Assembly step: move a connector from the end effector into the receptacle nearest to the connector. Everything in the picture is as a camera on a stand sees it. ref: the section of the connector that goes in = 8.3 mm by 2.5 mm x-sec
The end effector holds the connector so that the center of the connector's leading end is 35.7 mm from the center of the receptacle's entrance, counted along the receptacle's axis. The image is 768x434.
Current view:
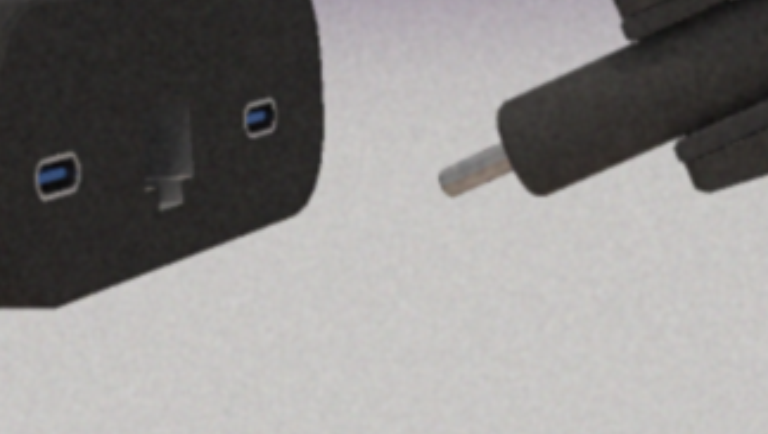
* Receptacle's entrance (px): (57, 176)
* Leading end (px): (455, 179)
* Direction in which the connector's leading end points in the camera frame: [-0.84, 0.33, 0.42]
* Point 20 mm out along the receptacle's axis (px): (276, 171)
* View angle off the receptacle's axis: 66°
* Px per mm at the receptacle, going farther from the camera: 4.7
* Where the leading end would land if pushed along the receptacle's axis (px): (57, 187)
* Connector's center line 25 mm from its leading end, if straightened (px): (757, 173)
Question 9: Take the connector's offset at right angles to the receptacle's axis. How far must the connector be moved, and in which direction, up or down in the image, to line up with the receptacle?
1.0 mm up
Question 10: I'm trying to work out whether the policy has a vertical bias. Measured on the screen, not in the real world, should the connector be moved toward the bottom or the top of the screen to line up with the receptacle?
Top
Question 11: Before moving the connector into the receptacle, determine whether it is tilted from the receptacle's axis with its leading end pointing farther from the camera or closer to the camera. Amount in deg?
Farther, 4°
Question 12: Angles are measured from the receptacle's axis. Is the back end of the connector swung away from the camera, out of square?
No
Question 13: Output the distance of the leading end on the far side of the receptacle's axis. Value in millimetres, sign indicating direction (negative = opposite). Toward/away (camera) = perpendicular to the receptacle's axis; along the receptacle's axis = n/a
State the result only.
-0.3
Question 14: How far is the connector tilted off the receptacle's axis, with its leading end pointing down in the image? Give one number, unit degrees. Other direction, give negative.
22
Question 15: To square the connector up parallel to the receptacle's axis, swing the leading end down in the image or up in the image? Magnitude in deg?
Up, 22°
